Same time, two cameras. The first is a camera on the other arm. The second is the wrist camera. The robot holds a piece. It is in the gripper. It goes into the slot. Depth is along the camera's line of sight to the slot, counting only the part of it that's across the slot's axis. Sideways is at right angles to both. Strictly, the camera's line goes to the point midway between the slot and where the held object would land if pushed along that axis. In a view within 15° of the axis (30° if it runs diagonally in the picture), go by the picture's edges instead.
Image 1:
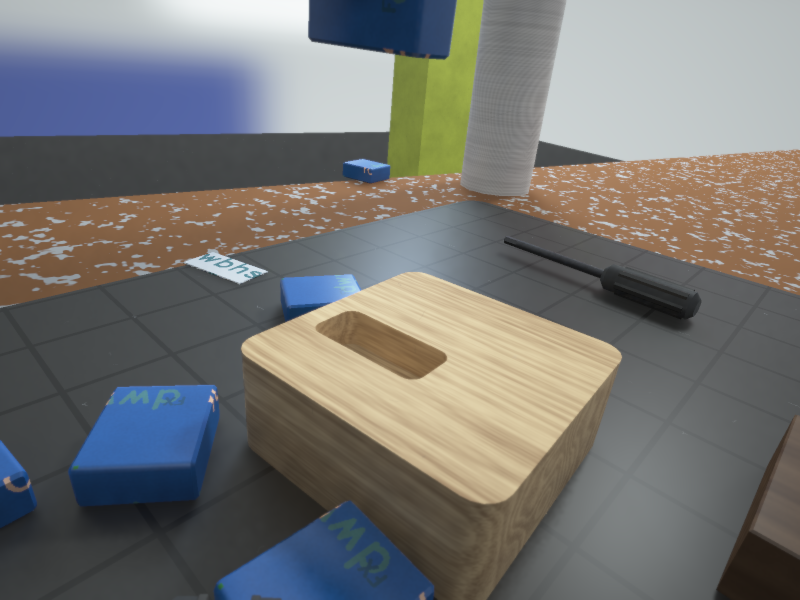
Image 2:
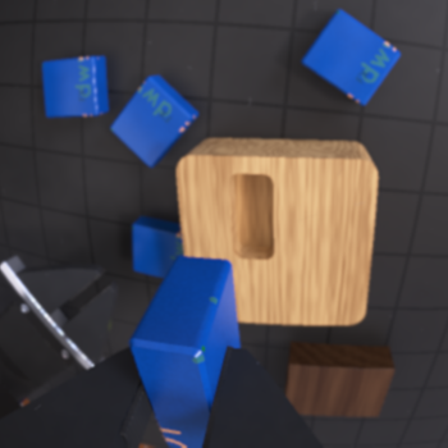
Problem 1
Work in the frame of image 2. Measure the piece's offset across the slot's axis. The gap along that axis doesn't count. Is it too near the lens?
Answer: Yes

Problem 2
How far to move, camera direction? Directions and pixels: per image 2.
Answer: 8.3 mm away from the camera.

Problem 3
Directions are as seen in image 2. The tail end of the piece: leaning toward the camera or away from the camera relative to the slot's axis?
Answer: Away

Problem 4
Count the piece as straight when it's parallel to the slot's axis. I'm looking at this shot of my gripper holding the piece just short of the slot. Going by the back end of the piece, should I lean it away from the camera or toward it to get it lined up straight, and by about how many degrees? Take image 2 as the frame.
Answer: Toward the camera, 2°
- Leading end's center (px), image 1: (375, 50)
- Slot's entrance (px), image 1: (379, 341)
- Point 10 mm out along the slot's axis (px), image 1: (381, 313)
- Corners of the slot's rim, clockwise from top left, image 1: (309, 327), (352, 308), (453, 356), (413, 383)
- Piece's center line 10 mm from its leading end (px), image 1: (379, 5)
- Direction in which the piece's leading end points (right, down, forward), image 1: [-0.11, 0.88, 0.47]
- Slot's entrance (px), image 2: (252, 218)
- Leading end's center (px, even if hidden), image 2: (211, 314)
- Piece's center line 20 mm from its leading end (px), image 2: (192, 369)
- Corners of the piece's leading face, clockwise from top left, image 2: (179, 256), (228, 260), (239, 362), (197, 357)
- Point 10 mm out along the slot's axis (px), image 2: (248, 228)
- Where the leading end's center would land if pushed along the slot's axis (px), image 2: (252, 201)
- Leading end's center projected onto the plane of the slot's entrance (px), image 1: (360, 331)
